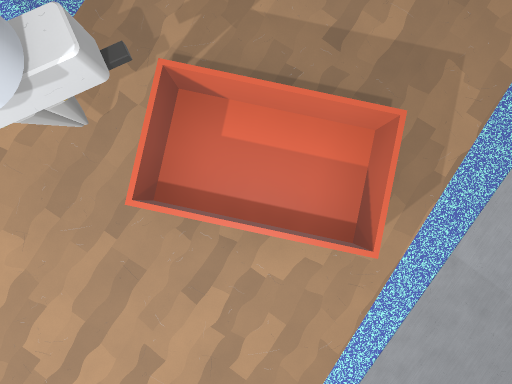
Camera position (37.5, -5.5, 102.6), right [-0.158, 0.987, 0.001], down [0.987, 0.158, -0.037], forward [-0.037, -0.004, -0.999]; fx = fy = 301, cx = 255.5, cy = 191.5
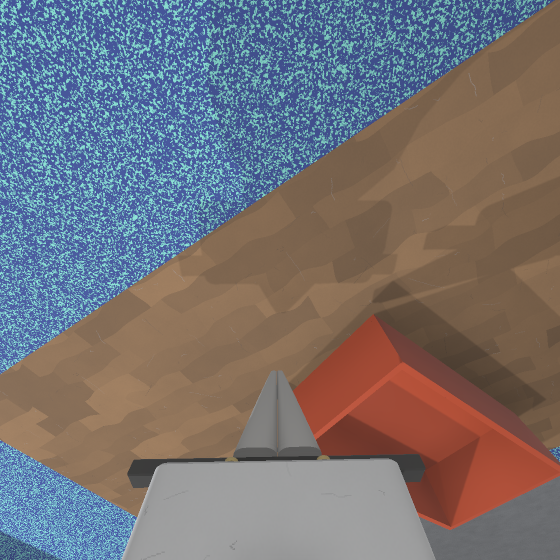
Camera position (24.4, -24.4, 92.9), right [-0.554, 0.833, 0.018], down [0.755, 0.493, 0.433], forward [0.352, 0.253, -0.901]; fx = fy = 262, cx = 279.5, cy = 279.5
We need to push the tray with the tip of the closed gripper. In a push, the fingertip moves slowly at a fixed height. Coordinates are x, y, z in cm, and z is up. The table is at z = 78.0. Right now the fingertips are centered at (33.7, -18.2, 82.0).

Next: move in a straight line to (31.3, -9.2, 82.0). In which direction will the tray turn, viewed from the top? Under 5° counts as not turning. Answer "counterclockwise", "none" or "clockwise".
clockwise

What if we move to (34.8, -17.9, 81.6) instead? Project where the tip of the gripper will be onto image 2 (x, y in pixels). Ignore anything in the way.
(270, 383)

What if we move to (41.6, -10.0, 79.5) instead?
(306, 451)
